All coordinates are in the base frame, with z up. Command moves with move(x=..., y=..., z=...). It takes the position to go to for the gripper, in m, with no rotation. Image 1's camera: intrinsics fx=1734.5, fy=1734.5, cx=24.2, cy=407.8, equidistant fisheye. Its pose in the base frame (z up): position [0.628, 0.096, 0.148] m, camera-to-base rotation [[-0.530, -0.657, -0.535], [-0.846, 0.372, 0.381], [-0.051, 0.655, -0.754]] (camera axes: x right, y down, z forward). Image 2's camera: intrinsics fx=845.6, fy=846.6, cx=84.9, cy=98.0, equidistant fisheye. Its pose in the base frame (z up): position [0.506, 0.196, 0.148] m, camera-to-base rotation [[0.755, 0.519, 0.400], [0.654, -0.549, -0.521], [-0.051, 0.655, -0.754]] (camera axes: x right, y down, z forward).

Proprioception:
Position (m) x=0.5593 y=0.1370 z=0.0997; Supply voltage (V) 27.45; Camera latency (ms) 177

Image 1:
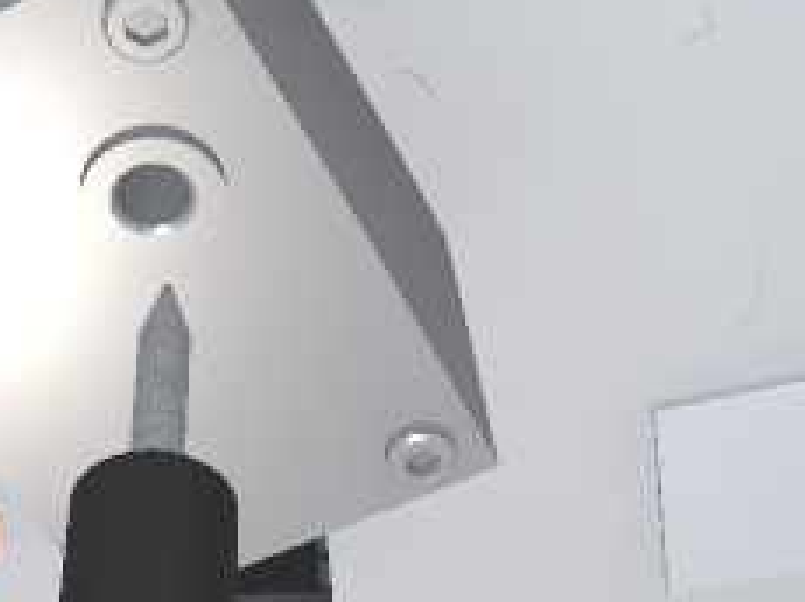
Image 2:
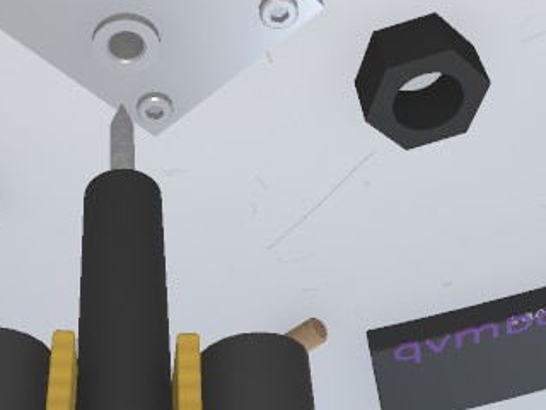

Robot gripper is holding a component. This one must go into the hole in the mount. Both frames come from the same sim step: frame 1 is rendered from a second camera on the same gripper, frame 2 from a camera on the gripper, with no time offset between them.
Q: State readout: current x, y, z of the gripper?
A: x=0.5593 y=0.1370 z=0.0997
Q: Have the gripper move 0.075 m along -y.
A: move(x=0.5593, y=0.0620, z=0.0997)
